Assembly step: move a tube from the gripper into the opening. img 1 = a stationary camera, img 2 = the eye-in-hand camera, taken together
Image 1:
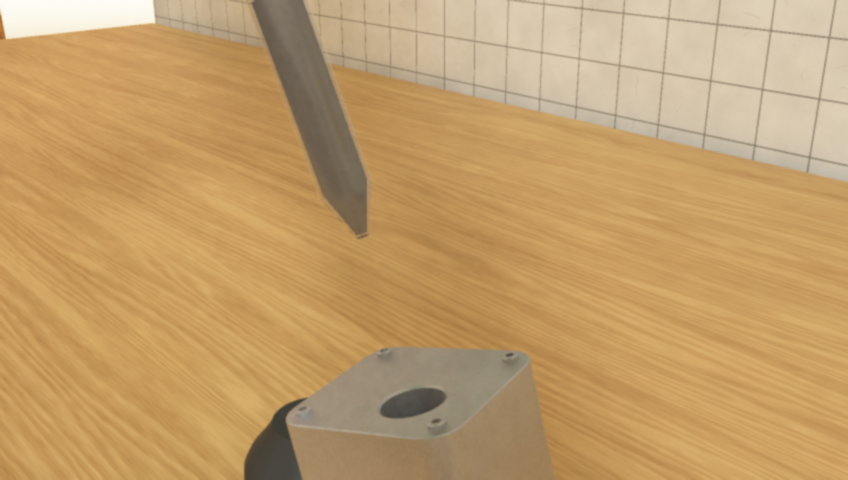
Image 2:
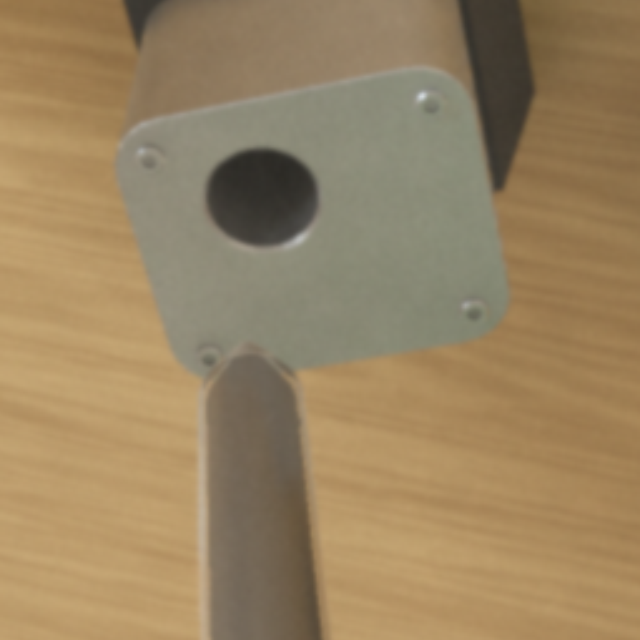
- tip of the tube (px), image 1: (362, 236)
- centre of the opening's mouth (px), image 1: (412, 401)
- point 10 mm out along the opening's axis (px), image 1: (402, 361)
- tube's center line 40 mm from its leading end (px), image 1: (297, 57)
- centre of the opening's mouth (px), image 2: (262, 200)
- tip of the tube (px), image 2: (248, 352)
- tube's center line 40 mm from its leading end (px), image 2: (261, 562)
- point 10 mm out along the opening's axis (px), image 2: (259, 237)
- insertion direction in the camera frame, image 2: [0.08, -0.50, 0.86]
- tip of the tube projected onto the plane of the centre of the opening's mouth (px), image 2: (260, 184)
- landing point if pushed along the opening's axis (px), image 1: (405, 406)

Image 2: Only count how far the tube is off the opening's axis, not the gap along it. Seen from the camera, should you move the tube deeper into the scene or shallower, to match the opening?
Deeper

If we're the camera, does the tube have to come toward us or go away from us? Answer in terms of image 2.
away from us

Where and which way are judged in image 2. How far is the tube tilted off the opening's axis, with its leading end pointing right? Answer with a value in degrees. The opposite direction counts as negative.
-4

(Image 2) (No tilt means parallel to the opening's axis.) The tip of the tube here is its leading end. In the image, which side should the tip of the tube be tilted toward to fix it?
Right

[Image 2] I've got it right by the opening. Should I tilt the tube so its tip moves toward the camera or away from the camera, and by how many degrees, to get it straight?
Tip toward the camera, 5°

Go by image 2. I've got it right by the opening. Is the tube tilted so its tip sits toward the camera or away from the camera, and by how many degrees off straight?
Tip away from the camera, 5°

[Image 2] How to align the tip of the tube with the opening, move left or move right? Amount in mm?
0 mm

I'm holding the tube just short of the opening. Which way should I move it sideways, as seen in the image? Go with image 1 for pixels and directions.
Right.
